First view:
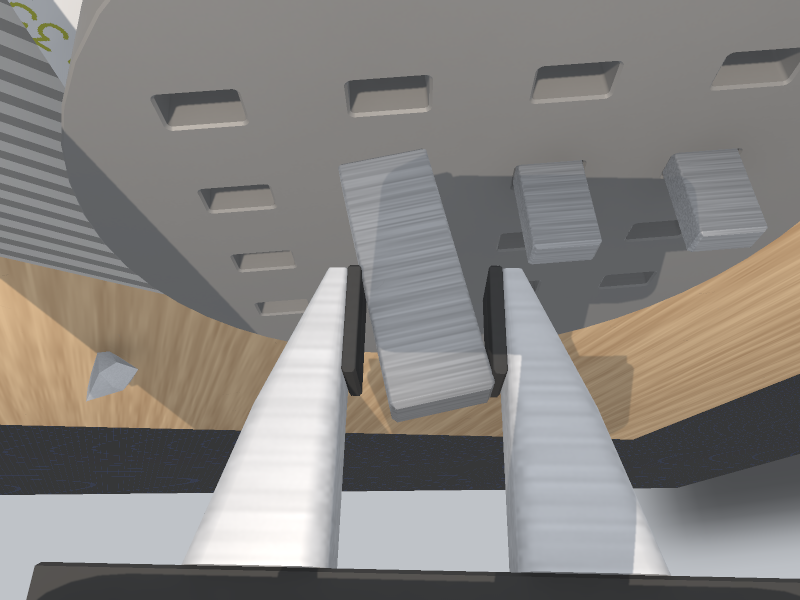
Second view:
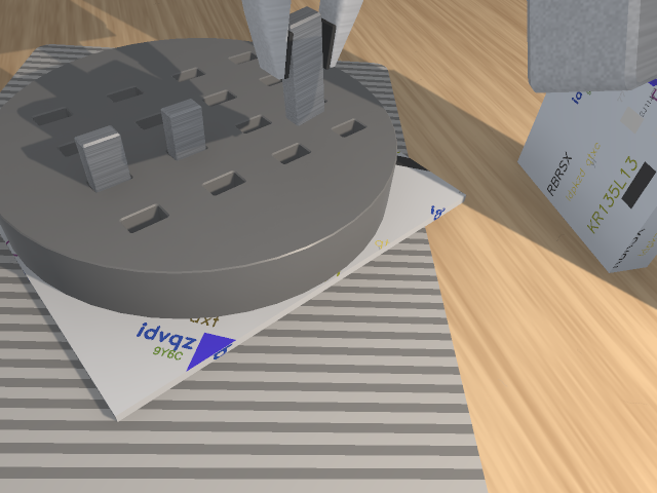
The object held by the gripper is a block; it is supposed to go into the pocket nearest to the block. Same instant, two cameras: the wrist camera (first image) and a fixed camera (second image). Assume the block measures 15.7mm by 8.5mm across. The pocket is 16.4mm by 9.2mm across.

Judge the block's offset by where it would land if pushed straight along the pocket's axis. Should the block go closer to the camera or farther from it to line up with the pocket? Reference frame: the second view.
Farther
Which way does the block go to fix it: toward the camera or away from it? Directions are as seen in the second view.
Away from the camera, 2.6 mm.
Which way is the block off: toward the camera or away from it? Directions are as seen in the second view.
Toward the camera, 2.6 mm.
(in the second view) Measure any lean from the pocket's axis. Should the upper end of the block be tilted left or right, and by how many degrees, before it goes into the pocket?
Right, 6 degrees
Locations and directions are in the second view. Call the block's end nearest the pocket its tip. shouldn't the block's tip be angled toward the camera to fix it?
yes
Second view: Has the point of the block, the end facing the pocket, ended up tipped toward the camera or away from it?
Away from it
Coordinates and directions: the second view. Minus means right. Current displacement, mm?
-5.7 mm
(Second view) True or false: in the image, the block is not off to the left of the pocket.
True
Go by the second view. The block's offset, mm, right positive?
5.7 mm
